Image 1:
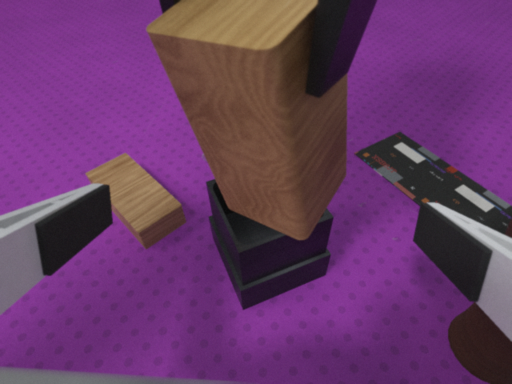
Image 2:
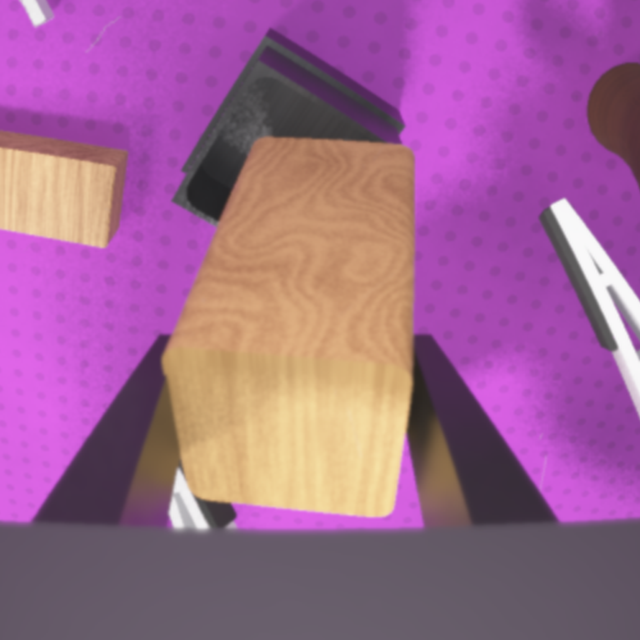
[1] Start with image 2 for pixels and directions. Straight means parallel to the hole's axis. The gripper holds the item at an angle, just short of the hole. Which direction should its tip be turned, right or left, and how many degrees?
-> Left, 5 degrees
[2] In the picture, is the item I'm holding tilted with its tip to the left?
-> No
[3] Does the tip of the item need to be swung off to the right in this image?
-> No.
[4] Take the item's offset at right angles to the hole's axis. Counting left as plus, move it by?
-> 12 mm
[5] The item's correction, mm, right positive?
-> -12 mm
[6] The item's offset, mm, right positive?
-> 12 mm
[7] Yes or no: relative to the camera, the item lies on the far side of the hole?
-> Yes
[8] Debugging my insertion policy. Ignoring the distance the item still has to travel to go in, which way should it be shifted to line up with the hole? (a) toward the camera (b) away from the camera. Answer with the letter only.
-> a
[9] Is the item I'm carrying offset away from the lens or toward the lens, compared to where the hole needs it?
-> It's offset away from the lens.
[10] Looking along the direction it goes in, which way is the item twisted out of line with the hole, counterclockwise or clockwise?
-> It's twisted 33° counterclockwise out of line.
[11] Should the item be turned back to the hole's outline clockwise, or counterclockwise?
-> clockwise
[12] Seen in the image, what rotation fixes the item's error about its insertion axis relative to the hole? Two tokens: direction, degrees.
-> clockwise 33
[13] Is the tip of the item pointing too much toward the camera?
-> Yes
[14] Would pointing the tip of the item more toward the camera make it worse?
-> Yes
